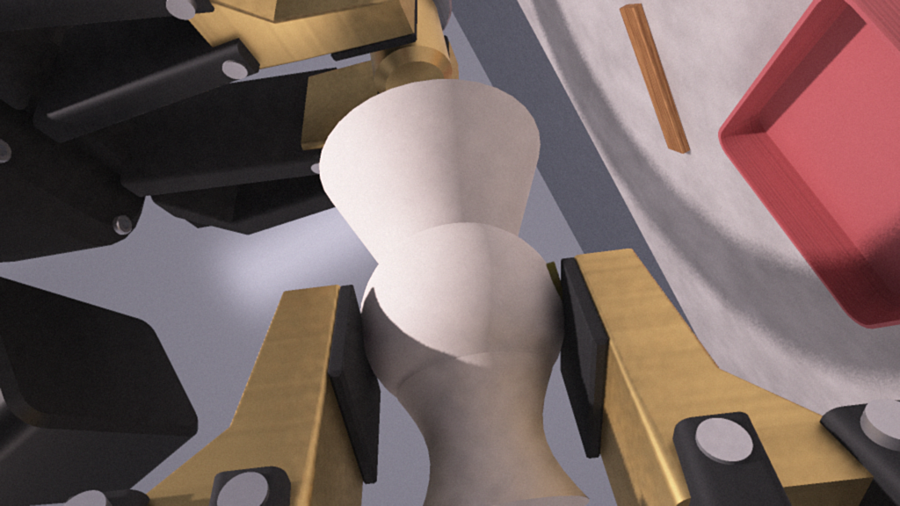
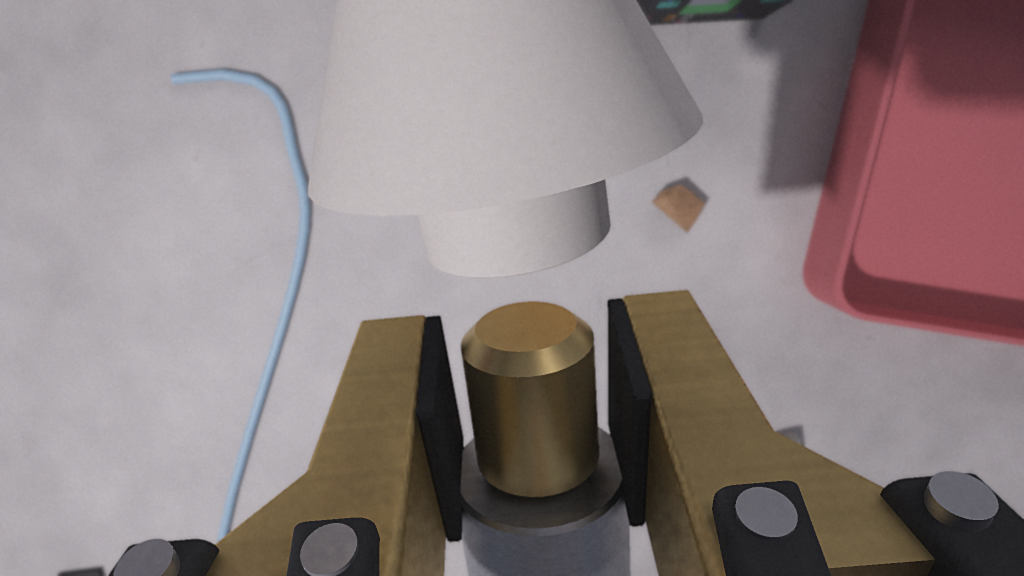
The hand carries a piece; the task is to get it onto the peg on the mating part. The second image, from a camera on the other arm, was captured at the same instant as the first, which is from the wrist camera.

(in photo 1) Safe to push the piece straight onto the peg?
Not yet. Tilt the piece's tail end 4.6° further from the camera, pivoting on its leading end. Then guide it straight on.
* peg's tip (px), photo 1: (415, 84)
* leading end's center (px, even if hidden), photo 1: (423, 126)
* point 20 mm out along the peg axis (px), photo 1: (431, 162)
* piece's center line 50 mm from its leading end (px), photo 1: (471, 367)
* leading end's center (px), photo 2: (518, 238)
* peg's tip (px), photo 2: (525, 324)
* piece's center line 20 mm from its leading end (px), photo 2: (483, 51)
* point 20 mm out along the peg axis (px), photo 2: (509, 159)
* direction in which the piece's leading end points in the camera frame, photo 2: [0.18, 0.89, 0.42]
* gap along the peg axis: 1.10 cm
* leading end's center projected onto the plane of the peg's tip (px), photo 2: (526, 324)
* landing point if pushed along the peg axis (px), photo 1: (415, 84)
